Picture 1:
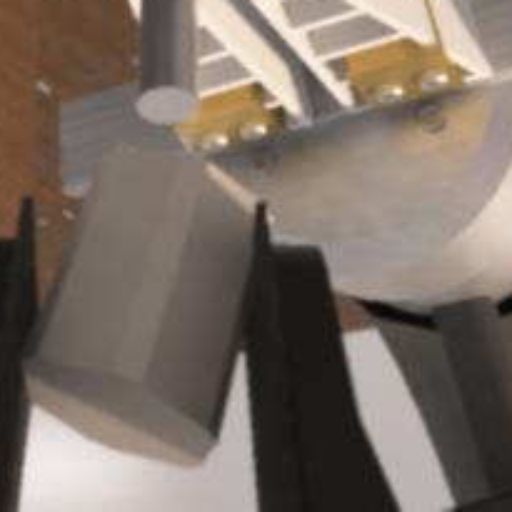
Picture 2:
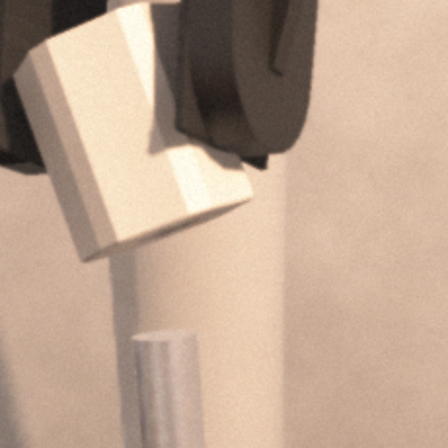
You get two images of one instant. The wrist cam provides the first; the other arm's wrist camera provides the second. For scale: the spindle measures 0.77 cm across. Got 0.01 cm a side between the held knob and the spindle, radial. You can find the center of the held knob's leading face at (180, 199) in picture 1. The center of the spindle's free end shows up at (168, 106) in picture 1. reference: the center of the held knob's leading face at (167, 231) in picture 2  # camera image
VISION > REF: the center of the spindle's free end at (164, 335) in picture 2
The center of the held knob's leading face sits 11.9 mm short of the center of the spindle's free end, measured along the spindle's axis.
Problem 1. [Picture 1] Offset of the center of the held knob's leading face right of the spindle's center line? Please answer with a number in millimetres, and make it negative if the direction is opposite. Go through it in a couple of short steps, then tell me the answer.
Leading end at (180, 199), spindle at (168, 106)
Gap along the axis ≈ 11.9 mm
Pushed straight on, it lands at (179, 106)
Its miss has a component of 11.4 px right
Scale that way ≈ 8.33 px/mm
Offset = 11.4 / 8.33 = 1.4 mm
Answer: 1.4

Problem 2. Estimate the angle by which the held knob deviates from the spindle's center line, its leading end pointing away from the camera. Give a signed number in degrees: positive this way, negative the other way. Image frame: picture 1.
0

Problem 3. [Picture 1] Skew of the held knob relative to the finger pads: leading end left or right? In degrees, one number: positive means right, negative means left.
17

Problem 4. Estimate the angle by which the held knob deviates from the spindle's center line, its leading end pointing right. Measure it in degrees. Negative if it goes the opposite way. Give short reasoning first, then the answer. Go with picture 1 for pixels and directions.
Leading end at (180, 199)
20 mm back along its center line: (121, 386)
If it were straight, that would be at (183, 397)
The difference has a component of 62.4 px left
At about 10.49 px/mm, that's 62.4 / 10.49 = 5.9 mm
Its back end leans asin(5.9 / 20) = 17° that way, so its leading end points right
Answer: 17

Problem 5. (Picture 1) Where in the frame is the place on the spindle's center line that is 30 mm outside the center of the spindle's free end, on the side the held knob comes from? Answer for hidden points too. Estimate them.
(168, 375)

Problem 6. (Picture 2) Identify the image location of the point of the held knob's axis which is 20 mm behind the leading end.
(106, 63)

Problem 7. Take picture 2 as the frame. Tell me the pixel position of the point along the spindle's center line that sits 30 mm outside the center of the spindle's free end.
(144, 67)

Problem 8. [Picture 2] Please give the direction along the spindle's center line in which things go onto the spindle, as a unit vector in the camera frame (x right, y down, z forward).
[0.09, 0.98, 0.20]

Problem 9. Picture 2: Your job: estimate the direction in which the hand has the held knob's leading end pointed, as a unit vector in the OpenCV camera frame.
[0.34, 0.94, 0.04]

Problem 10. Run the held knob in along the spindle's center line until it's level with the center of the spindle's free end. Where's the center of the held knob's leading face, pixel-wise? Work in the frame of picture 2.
(175, 335)

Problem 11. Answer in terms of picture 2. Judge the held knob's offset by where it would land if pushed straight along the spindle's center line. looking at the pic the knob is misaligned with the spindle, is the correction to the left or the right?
to the left

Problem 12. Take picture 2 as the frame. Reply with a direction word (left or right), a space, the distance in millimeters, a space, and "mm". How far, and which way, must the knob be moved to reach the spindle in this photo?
left 1.2 mm

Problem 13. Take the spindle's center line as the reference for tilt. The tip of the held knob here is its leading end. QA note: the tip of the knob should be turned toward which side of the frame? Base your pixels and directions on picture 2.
Left

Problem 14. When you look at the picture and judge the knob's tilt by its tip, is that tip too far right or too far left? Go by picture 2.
The tip is too far right.
